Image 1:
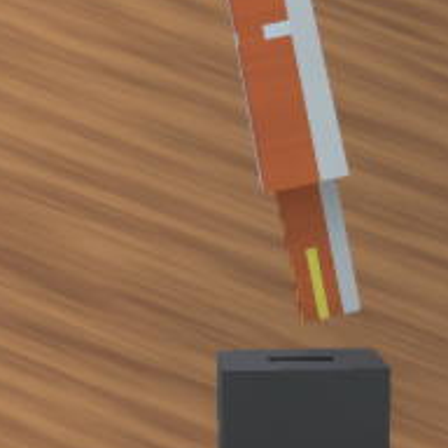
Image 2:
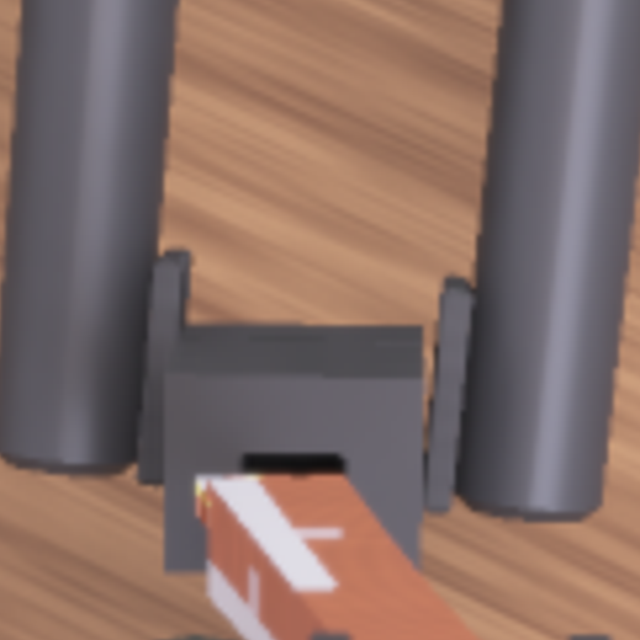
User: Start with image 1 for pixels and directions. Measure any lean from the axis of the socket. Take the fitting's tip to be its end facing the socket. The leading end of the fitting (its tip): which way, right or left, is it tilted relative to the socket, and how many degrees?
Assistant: Right, 12°
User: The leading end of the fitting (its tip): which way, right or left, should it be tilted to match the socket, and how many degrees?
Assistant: Left, 12°
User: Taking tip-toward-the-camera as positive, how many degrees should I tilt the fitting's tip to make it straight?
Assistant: 2 degrees
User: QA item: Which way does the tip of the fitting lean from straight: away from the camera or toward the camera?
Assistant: The tip leans 2° away from the camera.
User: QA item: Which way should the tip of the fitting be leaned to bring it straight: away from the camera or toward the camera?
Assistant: The tip should be leaned 2° toward the camera.
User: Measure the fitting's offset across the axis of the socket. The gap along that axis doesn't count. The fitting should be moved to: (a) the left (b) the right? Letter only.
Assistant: a
